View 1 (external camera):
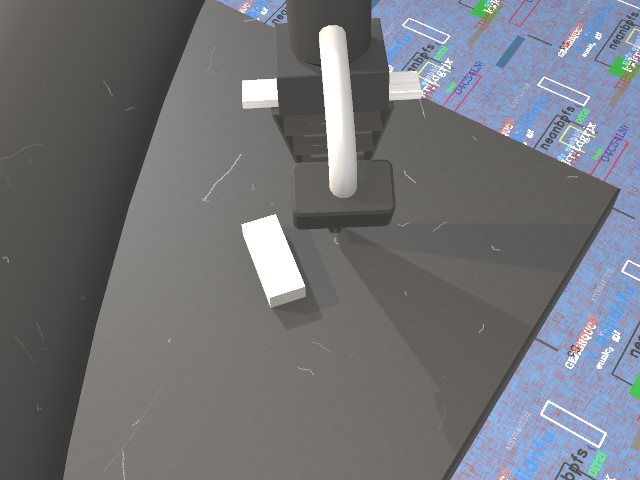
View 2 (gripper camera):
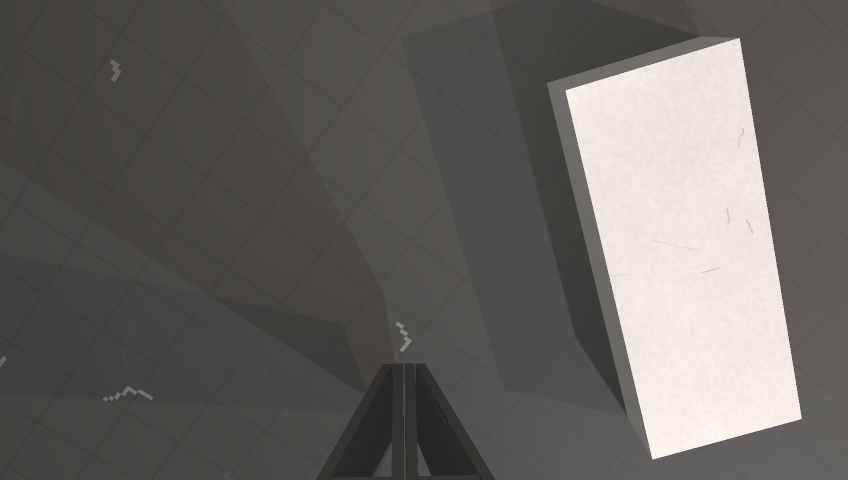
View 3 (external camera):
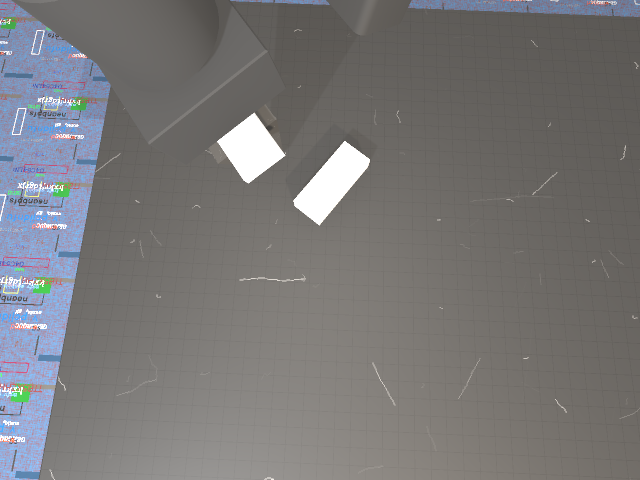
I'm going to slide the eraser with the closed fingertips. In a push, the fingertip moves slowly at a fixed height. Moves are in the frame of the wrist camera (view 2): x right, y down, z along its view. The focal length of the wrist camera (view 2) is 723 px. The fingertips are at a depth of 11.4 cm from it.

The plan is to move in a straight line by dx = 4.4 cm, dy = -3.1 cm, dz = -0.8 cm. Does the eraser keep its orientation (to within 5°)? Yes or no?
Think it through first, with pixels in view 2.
The push goes from (404, 401) to (703, 199).
In view 2, it goes mostly right.
The center of mass is at (675, 253).
The push's line passes above the center of mass.
Pushing right, above the center of mass, turns it clockwise.
Answer: No

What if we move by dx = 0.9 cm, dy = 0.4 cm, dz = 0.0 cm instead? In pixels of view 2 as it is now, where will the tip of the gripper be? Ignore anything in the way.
(461, 425)
